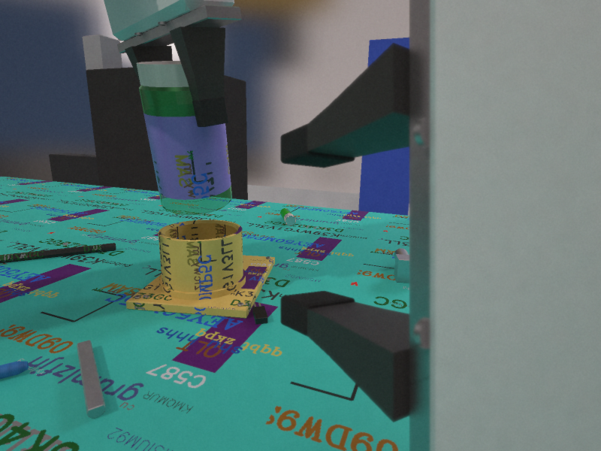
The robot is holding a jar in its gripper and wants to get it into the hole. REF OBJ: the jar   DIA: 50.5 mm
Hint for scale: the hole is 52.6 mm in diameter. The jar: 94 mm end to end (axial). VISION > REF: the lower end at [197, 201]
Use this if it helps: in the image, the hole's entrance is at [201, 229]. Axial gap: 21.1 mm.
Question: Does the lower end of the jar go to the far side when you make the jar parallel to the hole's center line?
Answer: No
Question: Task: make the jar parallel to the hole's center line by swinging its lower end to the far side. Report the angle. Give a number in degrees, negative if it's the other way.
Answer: -12
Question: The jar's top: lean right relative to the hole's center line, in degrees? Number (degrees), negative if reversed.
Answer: -5
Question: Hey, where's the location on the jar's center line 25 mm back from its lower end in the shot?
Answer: [193, 169]
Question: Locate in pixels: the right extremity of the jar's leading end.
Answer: [229, 198]
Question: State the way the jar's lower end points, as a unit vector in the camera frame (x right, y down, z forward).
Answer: [0.00, 0.89, 0.46]
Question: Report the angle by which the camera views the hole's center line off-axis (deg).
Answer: 75°
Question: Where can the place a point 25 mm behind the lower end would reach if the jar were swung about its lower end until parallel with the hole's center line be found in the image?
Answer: [196, 167]
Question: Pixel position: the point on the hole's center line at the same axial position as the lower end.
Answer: [200, 201]
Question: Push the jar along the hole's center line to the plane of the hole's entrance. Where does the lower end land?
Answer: [199, 229]
